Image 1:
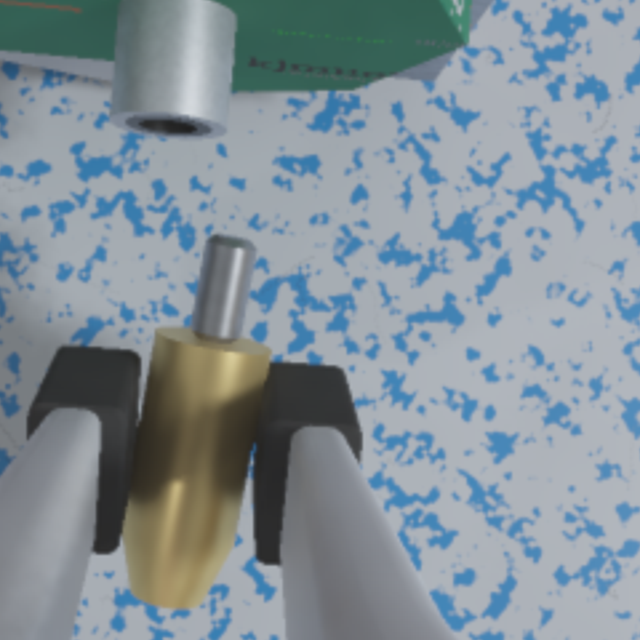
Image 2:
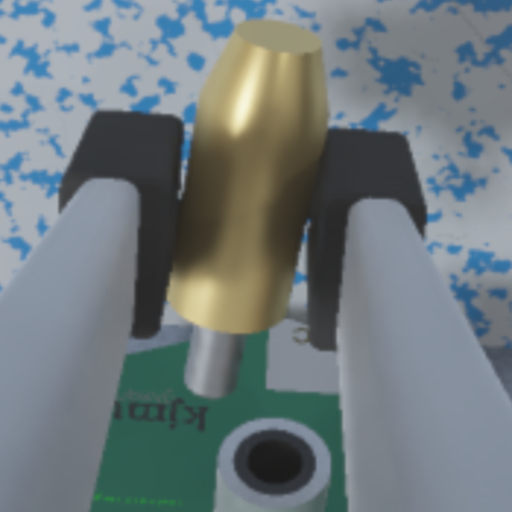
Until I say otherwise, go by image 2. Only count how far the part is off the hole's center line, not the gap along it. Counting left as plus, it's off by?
7.6 mm

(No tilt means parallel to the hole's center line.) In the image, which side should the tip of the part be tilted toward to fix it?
Right

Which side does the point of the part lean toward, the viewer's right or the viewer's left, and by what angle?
The viewer's left, 6°

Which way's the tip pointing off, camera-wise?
Toward the camera.

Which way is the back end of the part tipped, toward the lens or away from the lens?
Away from the lens
